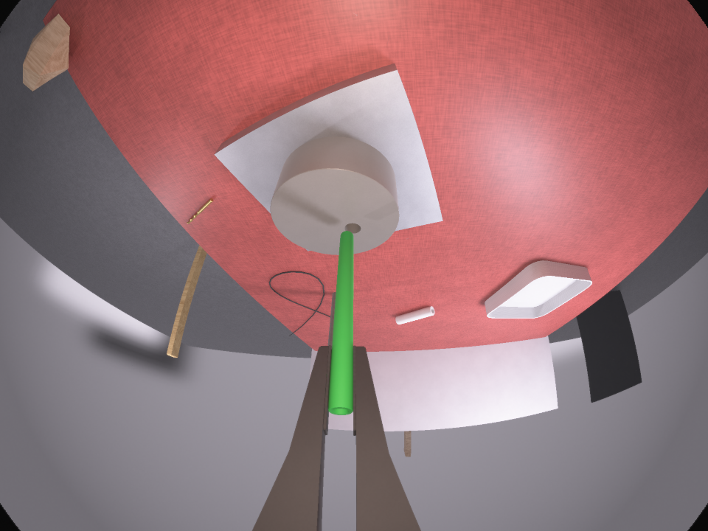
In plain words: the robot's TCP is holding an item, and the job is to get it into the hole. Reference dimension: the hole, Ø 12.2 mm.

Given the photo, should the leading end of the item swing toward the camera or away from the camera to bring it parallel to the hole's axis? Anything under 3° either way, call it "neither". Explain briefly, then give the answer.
If it were straight, the item would be seen about 53° from end-on
It's seen about 31° from end-on
Its rear end leans 53 - 31 = 22° toward the camera, so its leading end points away from the camera
=> Toward
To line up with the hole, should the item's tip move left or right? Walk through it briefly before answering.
Leading end at [346, 236], hole at [352, 228]
Gap along the axis ≈ 9.2 mm
Pushed straight in, it lands at [347, 226]
Its miss has a component of 5.3 px left
Scale that way ≈ 1.34 px/mm
Offset = 5.3 / 1.34 = 4.0 mm
=> Right
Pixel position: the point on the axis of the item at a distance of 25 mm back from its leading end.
[346, 256]
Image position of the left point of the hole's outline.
[344, 228]
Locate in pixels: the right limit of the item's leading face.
[353, 236]
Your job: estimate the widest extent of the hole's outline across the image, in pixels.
16 px
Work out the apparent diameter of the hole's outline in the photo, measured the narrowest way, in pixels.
10 px
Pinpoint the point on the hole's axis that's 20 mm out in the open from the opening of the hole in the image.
[351, 250]
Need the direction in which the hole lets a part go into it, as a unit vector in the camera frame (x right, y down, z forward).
[0.04, -0.86, 0.51]
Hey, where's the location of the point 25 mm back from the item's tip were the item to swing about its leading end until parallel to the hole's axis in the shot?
[345, 266]
